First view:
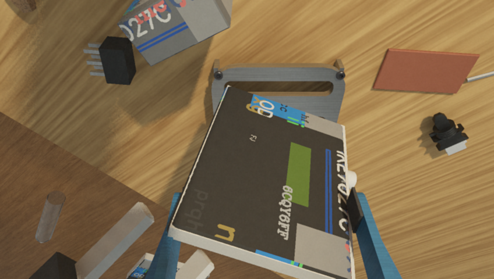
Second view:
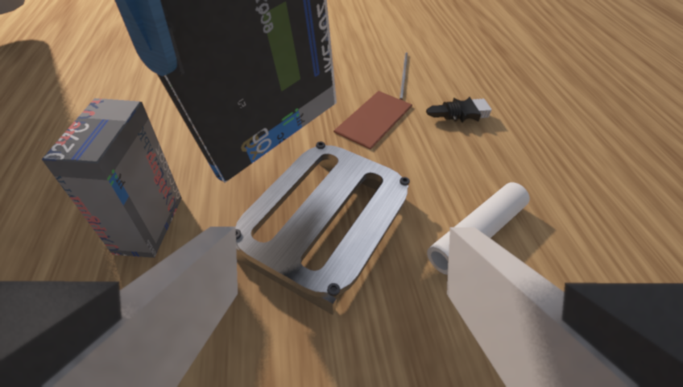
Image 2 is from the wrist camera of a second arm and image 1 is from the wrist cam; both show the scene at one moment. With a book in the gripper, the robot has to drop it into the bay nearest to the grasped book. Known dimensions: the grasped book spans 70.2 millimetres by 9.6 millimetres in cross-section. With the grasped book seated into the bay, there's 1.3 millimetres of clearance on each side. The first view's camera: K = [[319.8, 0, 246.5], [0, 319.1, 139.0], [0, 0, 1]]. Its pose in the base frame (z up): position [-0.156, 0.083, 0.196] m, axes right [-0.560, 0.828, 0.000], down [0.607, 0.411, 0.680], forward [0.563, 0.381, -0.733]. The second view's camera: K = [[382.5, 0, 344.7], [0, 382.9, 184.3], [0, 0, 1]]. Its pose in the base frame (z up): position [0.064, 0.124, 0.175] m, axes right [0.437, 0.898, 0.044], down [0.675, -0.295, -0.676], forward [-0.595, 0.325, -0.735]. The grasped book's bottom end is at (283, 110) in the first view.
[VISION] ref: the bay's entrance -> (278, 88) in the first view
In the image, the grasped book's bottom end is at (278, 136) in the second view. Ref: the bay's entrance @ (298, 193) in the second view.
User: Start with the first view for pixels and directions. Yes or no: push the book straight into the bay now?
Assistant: No. Tilt the book's back end 10 degrees right and 2 degrees to the far side, pivoting on its leading end. Turn it 16 degrees counterclockwise, as seen from its back end. Shift the book 1.3 mm left and 9.4 mm to the far side. Then slide it straight in.
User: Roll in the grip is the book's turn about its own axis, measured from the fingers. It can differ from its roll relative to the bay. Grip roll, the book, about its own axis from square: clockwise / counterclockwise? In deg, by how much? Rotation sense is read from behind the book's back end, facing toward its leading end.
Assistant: 16 degrees clockwise
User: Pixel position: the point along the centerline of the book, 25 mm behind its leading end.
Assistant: (279, 140)
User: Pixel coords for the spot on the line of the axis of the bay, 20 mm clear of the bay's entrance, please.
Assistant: (280, 106)
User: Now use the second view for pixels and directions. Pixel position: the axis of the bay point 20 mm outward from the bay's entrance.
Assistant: (296, 167)
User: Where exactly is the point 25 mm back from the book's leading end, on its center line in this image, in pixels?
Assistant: (267, 98)
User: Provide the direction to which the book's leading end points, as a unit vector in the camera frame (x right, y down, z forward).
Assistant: [0.05, 0.56, 0.83]
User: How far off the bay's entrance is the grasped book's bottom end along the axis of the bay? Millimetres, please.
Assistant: 36.0 mm
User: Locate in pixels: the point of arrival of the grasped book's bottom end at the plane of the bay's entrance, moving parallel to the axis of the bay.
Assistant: (284, 186)
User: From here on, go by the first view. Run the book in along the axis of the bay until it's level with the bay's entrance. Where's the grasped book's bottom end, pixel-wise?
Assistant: (279, 76)
